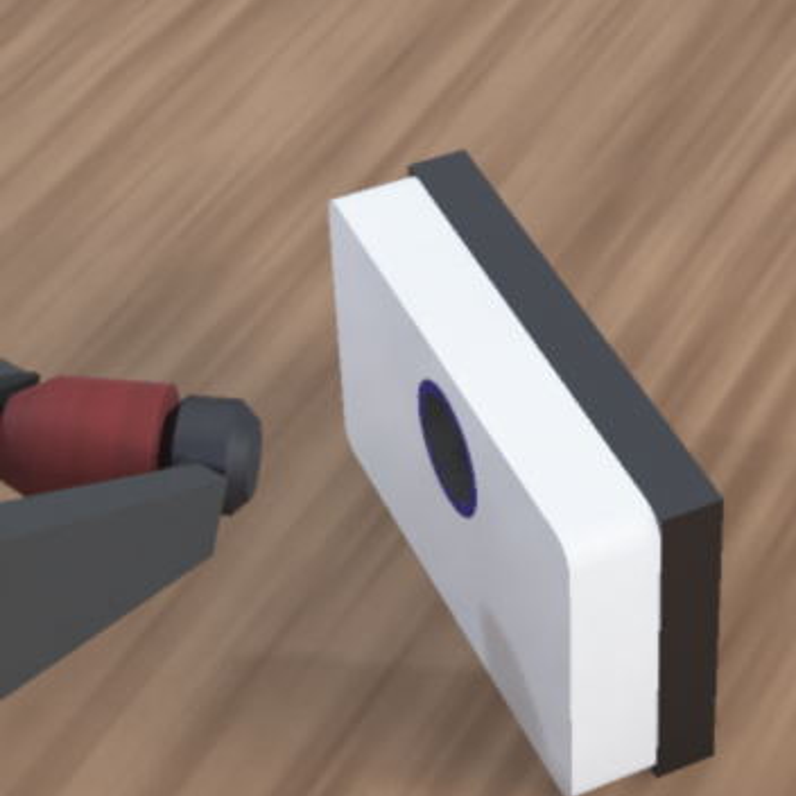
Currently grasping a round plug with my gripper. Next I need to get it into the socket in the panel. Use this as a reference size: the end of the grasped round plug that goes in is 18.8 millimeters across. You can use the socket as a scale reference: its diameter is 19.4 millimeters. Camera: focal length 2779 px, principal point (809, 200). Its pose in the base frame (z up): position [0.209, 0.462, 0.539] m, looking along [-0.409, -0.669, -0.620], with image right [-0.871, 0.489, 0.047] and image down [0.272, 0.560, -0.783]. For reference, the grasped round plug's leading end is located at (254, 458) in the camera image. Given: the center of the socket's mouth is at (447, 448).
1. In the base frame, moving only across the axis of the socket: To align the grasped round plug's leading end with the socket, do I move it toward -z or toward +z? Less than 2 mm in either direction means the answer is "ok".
-z

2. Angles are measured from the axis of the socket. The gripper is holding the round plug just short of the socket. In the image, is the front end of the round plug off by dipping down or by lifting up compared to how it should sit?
down

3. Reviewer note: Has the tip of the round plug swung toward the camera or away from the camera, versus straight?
The tip has swung 22° toward the camera.

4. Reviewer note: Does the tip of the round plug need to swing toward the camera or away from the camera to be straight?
The tip needs to swing 22° away from the camera.

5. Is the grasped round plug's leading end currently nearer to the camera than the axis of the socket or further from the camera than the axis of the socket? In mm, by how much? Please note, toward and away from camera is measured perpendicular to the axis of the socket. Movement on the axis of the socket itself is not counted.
2 mm further

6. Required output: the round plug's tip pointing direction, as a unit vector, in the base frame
[-0.86, 0.52, -0.03]

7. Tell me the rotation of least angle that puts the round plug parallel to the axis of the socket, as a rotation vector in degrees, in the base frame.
[0, 2, 31]

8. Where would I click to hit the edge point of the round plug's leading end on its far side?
(260, 463)

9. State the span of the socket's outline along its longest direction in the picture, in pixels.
118

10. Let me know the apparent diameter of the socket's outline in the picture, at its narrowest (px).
32

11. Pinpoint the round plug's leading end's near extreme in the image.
(247, 454)

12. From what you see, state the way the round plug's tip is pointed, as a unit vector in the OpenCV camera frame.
[1.00, 0.08, 0.02]

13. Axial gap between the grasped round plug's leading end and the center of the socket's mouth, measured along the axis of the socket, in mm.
30 mm

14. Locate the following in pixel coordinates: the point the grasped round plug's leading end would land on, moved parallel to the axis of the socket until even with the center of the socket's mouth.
(429, 401)

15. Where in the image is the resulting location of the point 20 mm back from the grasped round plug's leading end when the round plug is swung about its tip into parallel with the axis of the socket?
(132, 498)
